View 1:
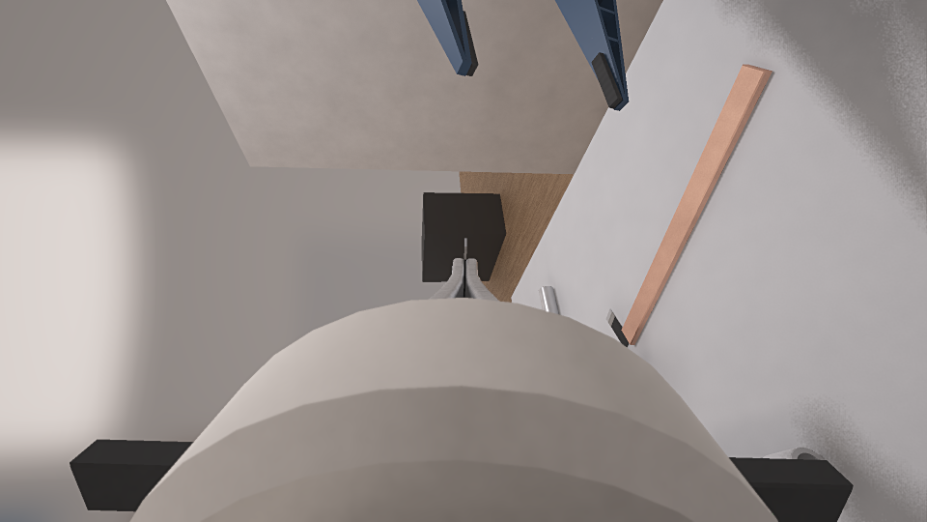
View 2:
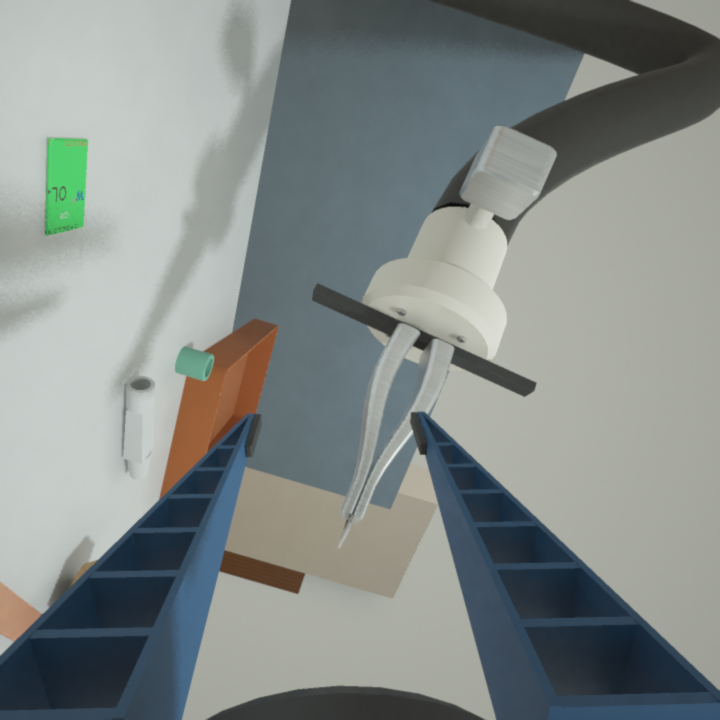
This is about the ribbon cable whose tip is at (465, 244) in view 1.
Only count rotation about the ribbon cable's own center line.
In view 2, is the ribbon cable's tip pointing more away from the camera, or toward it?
Toward

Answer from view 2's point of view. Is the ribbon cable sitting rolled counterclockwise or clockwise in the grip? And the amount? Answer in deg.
0°
